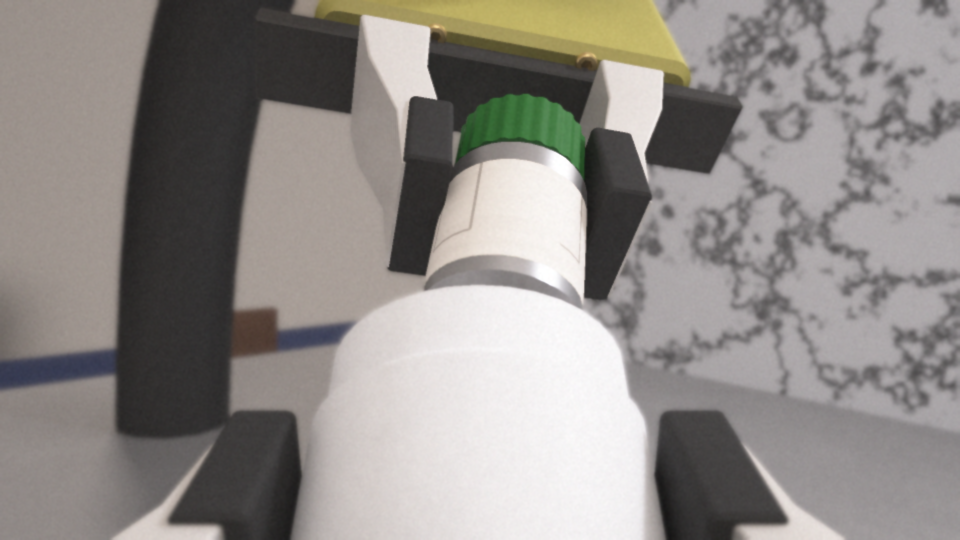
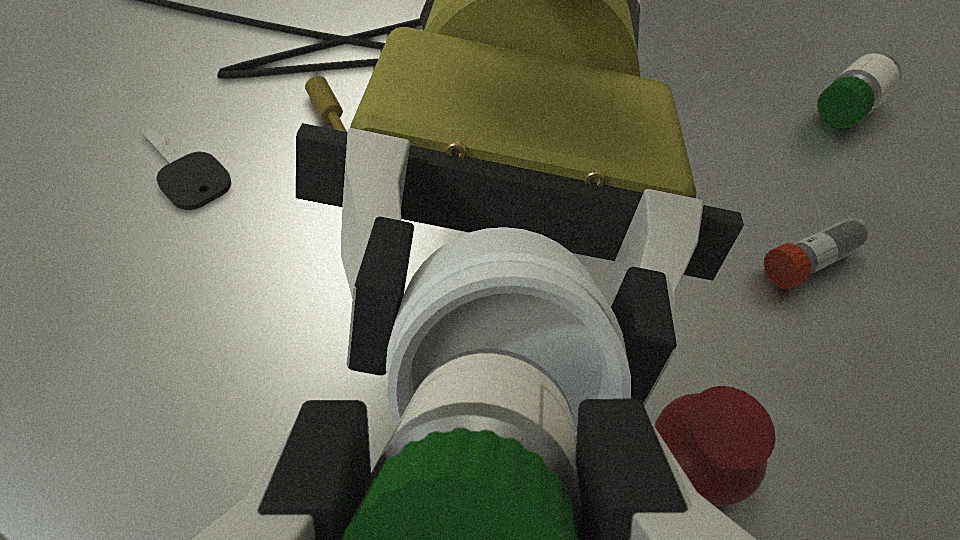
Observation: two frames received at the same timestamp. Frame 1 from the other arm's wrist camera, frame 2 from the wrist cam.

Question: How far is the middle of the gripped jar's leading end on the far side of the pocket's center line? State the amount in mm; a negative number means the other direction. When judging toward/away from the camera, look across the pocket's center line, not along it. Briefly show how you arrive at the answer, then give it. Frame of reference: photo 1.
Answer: Photo 1: leading end at (498, 332), pocket at (478, 381)
Photo 2: leading end at (491, 424), pocket at (509, 394)
Let g be the gap along the axis, d the offset away from photo 1's camera, and s the offset to the right in photo 1
s ≈ 3.2 mm
In photo 1 it looks 7.6 mm out along the axis: 0.83 g - 0.56 d + 0.01 s = 7.6
In photo 2 it looks 4.2 mm out along the axis: 0.41 g + 0.86 d - 0.31 s = 4.2
Solving: g = 10.0 mm, d = 1.3 mm
Answer: 1.3
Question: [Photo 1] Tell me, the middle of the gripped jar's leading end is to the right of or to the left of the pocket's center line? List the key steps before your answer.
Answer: Leading end at (498, 332), pocket at (478, 381)
Gap along the axis ≈ 10.0 mm
Pushed straight in, it lands at (499, 385)
Its miss has a component of 21.8 px to the right
Scale that way ≈ 6.85 px/mm
Offset = 21.8 / 6.85 = 3.2 mm
Answer: right
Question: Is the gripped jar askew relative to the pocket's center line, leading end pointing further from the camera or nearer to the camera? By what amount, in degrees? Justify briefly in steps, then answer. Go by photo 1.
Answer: Leading end at (498, 332)
30 mm back along its center line: (515, 196)
If it were straight, that would be at (495, 203)
The difference has a component of 7.6 px nearer to the camera
At about 4.11 px/mm, that's 7.6 / 4.11 = 1.8 mm
Its tail end leans asin(1.8 / 30) = 3° that way, so its leading end points further from the camera
Answer: 3° further
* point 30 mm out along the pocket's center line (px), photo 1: (478, 236)
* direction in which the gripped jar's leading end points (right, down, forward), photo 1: [-0.12, 0.77, -0.63]
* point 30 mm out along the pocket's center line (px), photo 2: (521, 490)
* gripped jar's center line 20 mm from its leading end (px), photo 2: (478, 481)
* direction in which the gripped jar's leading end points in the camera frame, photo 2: [0.10, -0.17, 0.98]
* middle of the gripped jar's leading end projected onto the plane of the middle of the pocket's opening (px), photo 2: (489, 397)
